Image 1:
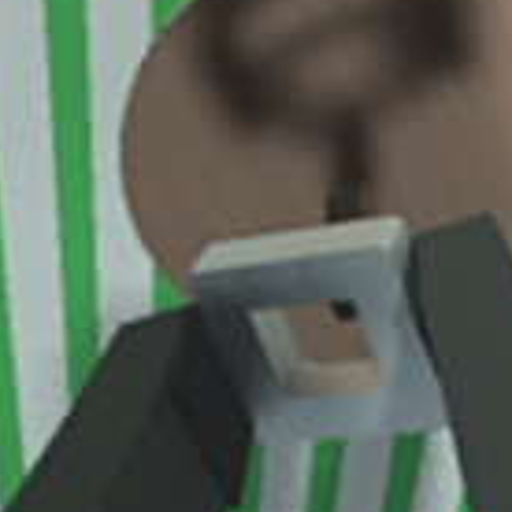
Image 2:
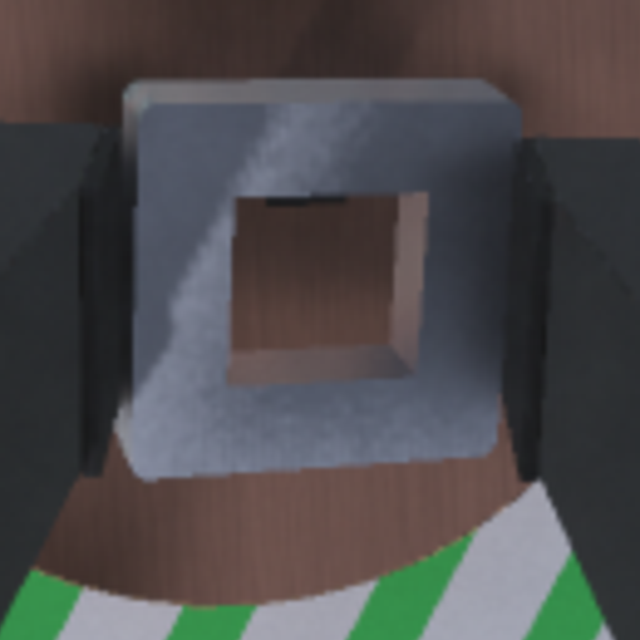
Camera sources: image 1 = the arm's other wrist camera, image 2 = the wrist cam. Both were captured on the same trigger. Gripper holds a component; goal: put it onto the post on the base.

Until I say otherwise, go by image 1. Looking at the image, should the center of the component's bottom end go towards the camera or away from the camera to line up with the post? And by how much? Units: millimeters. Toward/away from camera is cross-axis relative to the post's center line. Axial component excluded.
Away, 5.5 mm
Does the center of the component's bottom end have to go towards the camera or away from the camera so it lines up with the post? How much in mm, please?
Away, 5.5 mm
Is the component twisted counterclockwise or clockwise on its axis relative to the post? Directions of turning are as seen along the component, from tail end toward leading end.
Clockwise
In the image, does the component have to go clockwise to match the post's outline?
No.
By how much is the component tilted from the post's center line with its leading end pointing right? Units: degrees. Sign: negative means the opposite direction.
16
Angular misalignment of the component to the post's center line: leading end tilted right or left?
Right
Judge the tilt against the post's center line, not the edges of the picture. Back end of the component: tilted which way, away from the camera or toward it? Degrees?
Toward the camera, 4°
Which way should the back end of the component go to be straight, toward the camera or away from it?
Away from the camera, by 4°.
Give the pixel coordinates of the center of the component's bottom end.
[335, 318]
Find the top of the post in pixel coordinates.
[351, 301]
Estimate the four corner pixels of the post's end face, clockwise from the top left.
[320, 292], [362, 277], [381, 309], [340, 323]
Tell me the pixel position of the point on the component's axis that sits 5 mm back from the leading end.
[323, 342]
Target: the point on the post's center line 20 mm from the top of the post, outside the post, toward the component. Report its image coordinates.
[350, 406]
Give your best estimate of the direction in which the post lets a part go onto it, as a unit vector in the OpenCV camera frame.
[-0.02, -0.54, 0.84]
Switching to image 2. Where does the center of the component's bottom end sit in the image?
[304, 259]
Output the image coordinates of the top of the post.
[304, 165]
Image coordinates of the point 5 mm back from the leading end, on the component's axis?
[321, 281]
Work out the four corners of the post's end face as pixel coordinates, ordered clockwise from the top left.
[261, 127], [342, 122], [347, 203], [266, 207]
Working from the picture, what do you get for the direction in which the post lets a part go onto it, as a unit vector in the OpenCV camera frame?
[-0.11, -0.15, 0.98]
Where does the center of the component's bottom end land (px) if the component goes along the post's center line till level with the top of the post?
[302, 239]
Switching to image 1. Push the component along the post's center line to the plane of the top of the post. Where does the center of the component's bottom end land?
[336, 270]
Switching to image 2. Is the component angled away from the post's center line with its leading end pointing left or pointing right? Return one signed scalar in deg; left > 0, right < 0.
13
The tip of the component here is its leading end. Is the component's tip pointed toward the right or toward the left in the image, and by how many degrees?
Toward the left, 13°
